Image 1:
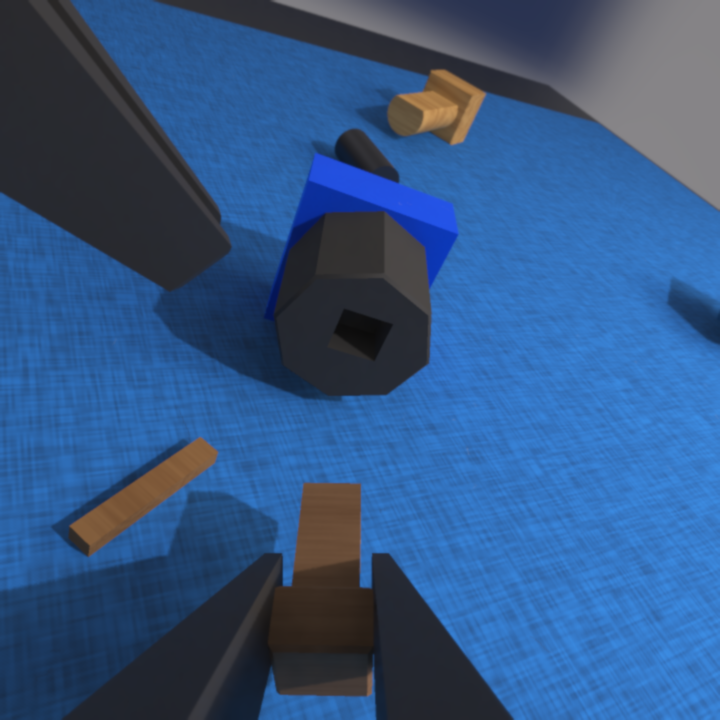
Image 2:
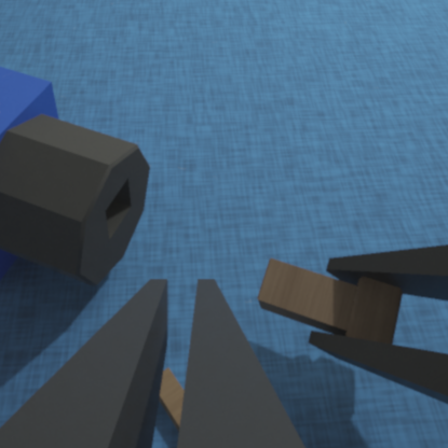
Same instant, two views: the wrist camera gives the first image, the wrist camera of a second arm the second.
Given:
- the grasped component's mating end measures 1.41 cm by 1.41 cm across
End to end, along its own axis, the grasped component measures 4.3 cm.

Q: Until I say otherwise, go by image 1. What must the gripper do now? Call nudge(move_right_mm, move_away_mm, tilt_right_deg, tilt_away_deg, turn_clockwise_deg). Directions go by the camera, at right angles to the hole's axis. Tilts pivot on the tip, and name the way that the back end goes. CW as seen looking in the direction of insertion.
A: nudge(4.3, -10.1, -1, 2, 20)
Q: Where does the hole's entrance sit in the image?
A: (359, 335)
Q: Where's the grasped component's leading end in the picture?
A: (333, 500)
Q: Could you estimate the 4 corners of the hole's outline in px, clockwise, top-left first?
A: (343, 308), (393, 324), (374, 361), (327, 347)
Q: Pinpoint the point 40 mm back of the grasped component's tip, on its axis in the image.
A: (322, 661)
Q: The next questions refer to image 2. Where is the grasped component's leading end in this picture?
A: (264, 283)
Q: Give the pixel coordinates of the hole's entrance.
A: (118, 208)
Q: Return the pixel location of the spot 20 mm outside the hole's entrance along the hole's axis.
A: (170, 226)
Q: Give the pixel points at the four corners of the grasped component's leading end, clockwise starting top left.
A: (269, 259), (271, 269), (260, 306), (257, 297)
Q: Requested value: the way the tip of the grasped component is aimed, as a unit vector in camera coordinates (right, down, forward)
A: [-0.93, -0.23, 0.29]
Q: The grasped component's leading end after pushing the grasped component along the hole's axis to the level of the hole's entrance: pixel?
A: (119, 229)
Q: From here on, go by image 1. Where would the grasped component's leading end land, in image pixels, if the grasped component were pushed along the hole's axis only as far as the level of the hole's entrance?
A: (344, 359)
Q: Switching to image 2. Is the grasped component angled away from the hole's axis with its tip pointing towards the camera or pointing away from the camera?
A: Away
